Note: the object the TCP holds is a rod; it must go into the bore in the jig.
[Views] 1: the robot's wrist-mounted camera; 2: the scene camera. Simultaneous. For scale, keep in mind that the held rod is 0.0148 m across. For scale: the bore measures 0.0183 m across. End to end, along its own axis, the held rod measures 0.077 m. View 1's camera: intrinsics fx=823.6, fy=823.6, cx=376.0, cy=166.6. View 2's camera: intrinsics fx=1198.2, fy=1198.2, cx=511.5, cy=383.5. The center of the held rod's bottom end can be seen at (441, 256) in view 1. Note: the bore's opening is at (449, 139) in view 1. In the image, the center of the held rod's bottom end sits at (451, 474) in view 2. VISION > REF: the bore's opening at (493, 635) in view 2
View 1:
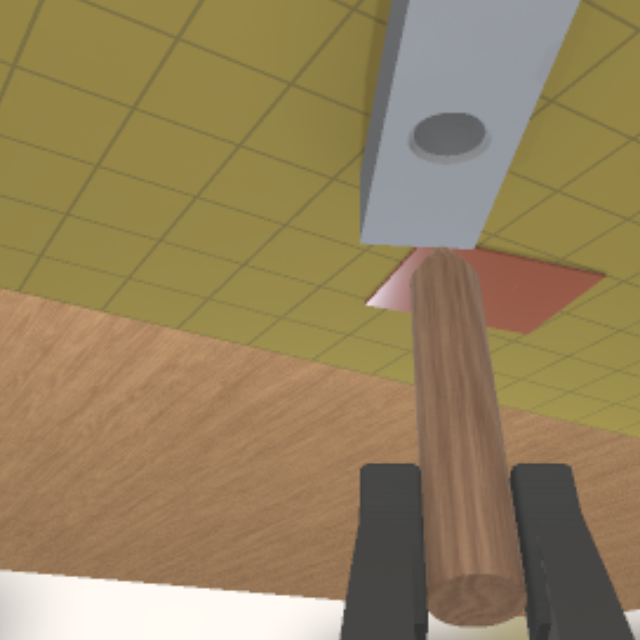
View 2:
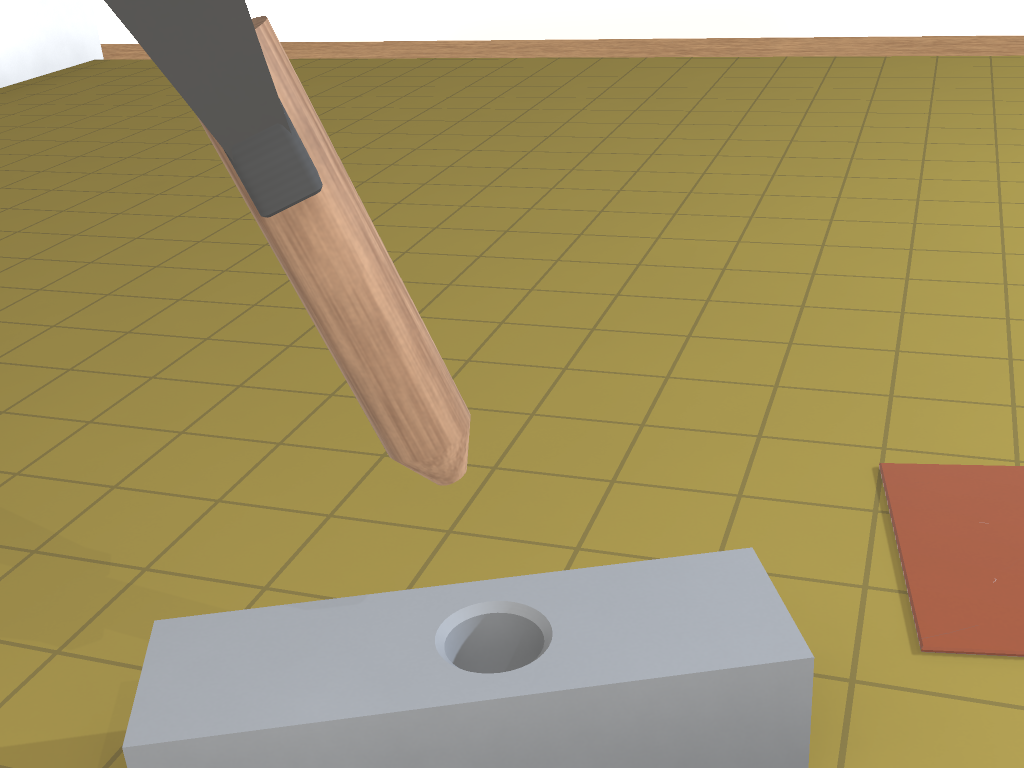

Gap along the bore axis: 37.2 mm
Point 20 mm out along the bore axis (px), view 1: (455, 205)

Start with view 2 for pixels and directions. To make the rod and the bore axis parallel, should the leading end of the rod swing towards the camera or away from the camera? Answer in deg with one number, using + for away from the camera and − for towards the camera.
-4

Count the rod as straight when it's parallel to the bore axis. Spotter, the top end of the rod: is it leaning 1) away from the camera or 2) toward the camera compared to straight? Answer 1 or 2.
2
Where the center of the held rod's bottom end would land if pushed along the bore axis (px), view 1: (433, 125)
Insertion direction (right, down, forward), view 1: [-0.01, -0.81, 0.59]
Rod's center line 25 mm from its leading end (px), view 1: (450, 339)

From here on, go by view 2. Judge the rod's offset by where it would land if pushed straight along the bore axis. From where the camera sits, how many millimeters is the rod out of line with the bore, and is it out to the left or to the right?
4.8 mm, to the left

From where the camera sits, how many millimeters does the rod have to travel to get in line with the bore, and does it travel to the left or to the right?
4.8 mm, to the right
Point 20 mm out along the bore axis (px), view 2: (485, 542)
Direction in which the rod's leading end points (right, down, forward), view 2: [0.38, 0.79, 0.47]
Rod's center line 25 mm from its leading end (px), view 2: (385, 351)

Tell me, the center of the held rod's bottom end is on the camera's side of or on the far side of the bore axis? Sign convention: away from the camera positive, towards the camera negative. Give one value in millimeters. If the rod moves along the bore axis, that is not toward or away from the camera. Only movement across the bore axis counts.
-5.4
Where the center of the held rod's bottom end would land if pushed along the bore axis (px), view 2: (468, 656)
